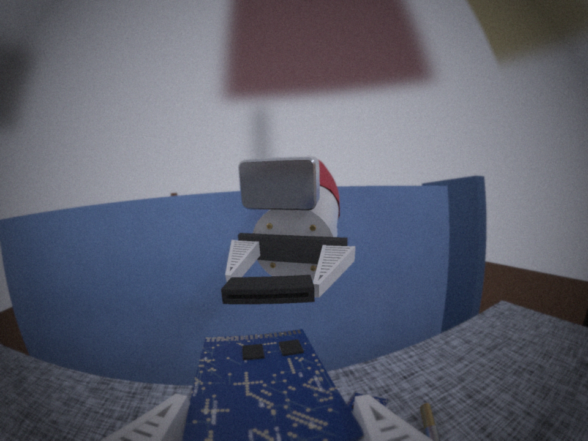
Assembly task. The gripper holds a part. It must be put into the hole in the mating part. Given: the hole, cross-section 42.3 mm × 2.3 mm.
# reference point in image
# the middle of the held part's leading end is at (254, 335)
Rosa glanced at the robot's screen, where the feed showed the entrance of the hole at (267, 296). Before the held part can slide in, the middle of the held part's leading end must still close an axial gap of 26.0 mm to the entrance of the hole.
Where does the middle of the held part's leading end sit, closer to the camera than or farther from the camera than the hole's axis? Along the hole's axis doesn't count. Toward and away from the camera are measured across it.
farther
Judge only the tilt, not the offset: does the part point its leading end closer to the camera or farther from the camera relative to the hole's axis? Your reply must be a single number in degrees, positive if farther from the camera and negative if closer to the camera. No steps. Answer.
4
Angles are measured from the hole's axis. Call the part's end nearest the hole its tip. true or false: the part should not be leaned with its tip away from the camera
true
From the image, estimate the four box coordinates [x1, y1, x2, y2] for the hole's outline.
[226, 292, 308, 299]
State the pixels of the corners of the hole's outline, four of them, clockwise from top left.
(226, 295), (308, 292), (308, 297), (227, 299)
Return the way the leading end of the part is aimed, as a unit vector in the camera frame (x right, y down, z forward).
[-0.21, -0.03, 0.98]
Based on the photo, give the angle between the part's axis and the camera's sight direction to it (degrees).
29°
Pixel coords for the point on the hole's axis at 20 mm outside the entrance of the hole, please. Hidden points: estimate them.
(263, 312)
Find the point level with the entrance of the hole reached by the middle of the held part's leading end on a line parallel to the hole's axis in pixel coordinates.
(261, 311)
